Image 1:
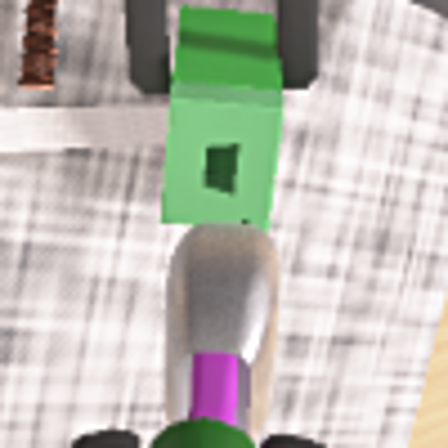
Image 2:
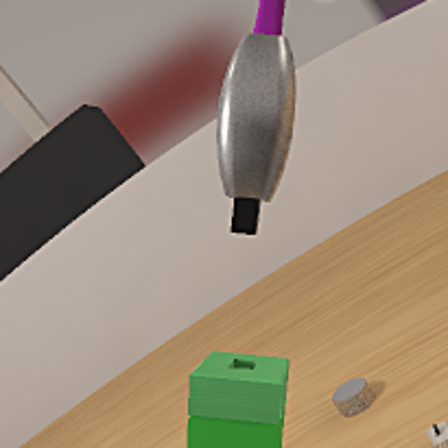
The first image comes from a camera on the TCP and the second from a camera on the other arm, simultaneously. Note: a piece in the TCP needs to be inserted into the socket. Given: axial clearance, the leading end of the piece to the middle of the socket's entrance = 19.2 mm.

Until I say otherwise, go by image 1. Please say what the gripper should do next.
Swing the piece's rear end 3° right, pivoting on its tip. Twist it 4° clockwise, as seen from its rear end. Move the piece 1 mm left. Then push it straight in.
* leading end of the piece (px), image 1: [231, 245]
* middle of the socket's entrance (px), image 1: [220, 168]
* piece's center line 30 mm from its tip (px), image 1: [212, 413]
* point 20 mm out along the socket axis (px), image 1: [220, 247]
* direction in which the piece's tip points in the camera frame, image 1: [0.09, -0.61, 0.79]
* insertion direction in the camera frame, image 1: [0.03, -0.61, 0.79]
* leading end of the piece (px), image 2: [244, 233]
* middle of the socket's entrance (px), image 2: [243, 364]
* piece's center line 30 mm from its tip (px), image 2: [268, 34]
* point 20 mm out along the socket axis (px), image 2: [252, 229]
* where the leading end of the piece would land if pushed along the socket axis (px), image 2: [235, 363]
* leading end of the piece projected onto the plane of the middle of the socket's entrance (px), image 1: [231, 169]
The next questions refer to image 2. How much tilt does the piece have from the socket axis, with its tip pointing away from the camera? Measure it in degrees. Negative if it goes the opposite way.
0
